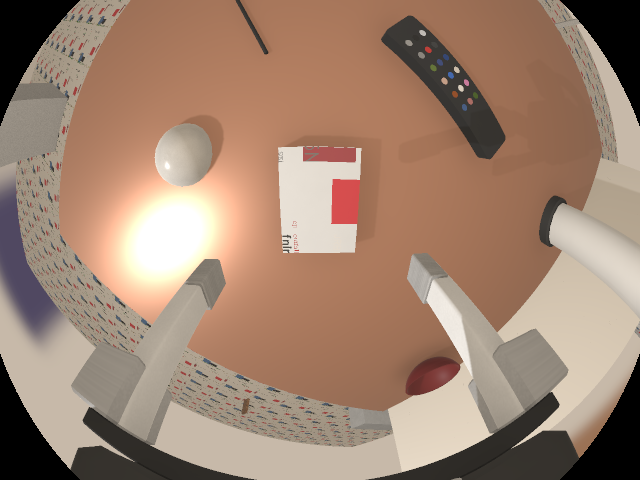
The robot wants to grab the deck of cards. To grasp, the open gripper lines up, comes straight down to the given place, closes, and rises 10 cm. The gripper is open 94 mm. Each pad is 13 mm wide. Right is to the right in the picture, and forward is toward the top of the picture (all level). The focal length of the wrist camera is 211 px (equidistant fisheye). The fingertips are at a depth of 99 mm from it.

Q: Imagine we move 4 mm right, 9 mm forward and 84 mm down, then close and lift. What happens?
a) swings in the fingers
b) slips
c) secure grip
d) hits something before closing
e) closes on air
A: e

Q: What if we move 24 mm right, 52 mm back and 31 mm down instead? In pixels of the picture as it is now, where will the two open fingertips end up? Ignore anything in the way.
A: (285, 309) and (407, 302)

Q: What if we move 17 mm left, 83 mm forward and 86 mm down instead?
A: (234, 123) and (352, 116)
